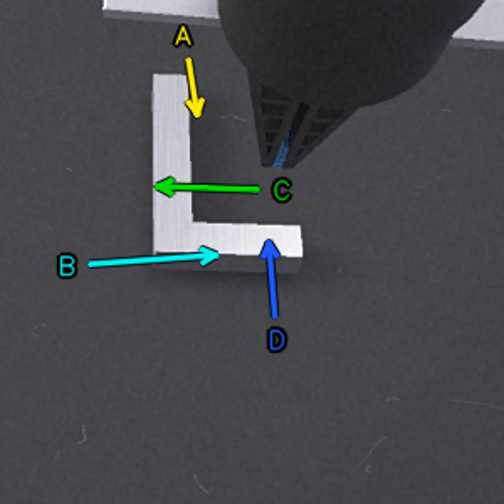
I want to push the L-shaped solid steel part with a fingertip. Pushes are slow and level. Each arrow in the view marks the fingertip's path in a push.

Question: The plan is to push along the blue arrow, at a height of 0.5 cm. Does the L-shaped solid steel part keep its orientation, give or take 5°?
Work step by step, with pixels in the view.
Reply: The push goes from [274, 316] to [269, 242].
In the view, it goes mostly up.
The center of mass is at [193, 191].
The push's line passes right of the center of mass.
Pushing up, right of the center of mass, turns it counterclockwise.
Answer: No.
